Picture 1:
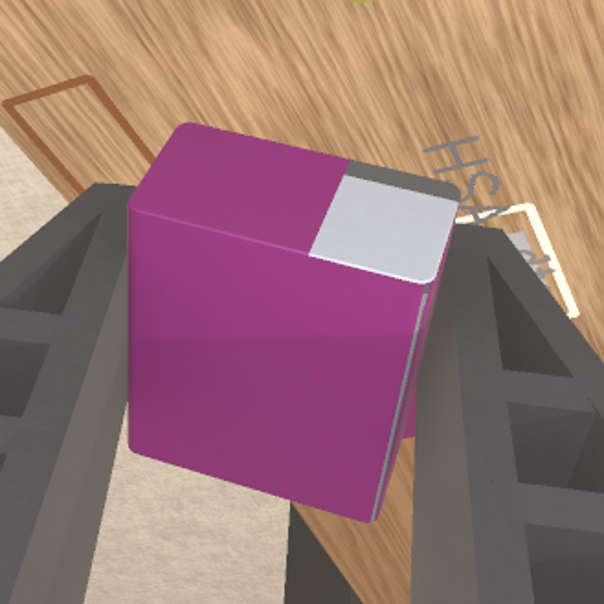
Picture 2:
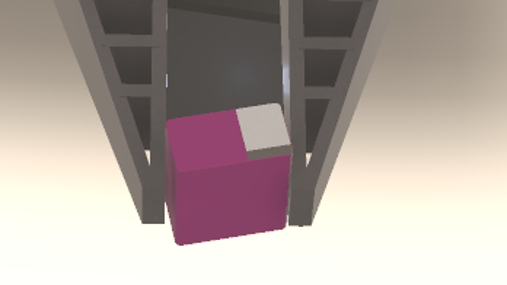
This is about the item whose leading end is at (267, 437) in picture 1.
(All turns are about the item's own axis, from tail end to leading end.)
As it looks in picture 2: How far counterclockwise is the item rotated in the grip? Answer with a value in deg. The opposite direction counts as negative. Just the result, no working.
12
